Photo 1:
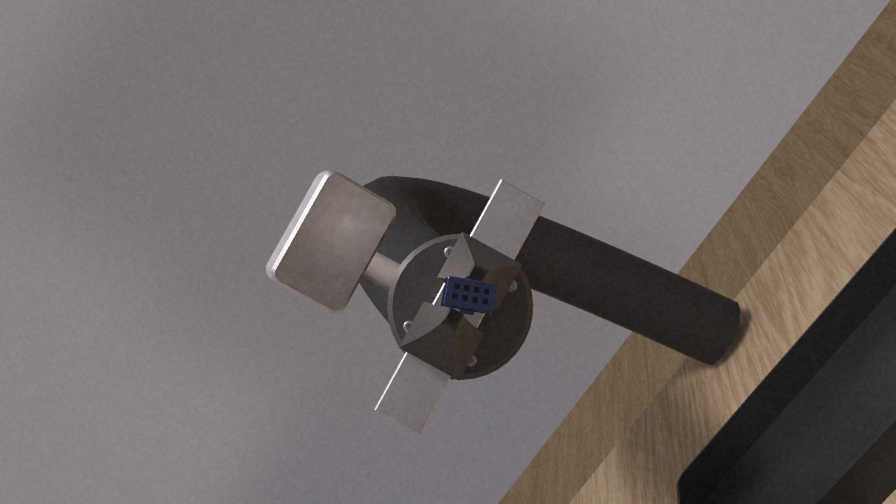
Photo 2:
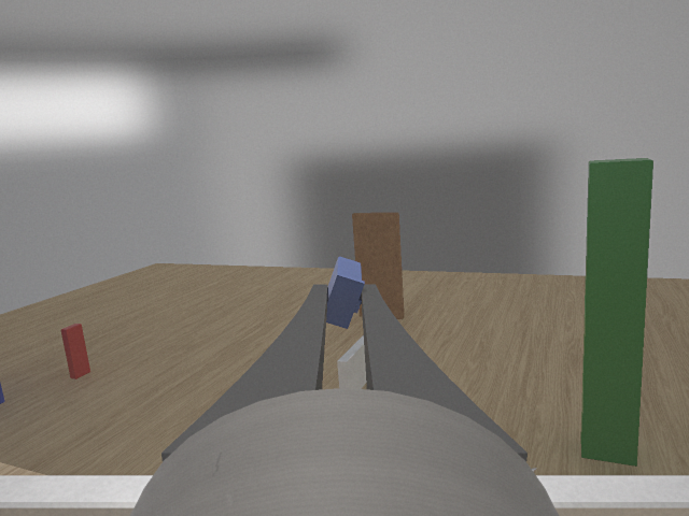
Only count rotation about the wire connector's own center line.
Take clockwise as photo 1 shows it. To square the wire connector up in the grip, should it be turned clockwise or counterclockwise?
Clockwise

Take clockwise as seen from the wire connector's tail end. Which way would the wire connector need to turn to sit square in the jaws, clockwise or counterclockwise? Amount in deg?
18.6° counterclockwise

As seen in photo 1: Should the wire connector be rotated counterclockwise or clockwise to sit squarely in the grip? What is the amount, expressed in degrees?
18.6° clockwise
